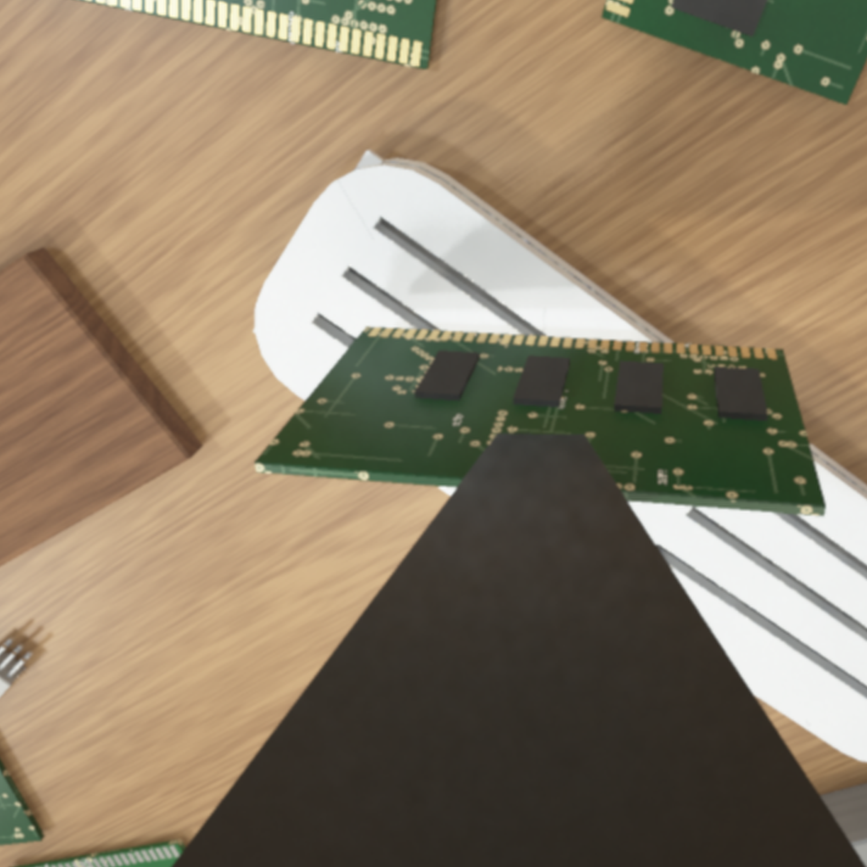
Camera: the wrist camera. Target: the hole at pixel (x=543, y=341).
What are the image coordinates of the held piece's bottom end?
(568, 341)

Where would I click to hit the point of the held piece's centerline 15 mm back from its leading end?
(557, 382)

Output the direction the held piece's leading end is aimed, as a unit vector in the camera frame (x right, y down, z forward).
[0.13, -0.46, 0.88]

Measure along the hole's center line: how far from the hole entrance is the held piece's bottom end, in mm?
9 mm

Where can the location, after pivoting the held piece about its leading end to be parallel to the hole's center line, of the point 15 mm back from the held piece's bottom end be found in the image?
(565, 374)

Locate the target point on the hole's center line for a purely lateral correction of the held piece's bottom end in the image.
(540, 358)

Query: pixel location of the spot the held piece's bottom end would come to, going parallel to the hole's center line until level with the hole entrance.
(569, 324)

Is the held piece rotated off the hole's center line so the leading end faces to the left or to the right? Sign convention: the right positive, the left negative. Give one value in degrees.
4

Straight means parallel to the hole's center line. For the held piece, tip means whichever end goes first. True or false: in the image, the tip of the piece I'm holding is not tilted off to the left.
True

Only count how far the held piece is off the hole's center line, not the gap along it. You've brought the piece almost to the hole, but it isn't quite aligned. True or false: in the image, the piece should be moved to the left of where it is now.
True

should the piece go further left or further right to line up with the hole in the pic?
further left

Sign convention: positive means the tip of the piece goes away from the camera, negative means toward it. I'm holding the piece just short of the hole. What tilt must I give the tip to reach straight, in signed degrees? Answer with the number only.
6

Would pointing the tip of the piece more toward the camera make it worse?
Yes

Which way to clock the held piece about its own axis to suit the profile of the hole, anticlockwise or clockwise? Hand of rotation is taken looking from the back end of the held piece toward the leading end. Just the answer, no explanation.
Clockwise

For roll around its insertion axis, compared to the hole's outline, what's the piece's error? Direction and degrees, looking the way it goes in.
Counterclockwise 36°

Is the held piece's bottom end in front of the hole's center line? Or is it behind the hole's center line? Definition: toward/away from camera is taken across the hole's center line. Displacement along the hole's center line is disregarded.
In front

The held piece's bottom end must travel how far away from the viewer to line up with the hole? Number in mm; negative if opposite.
4
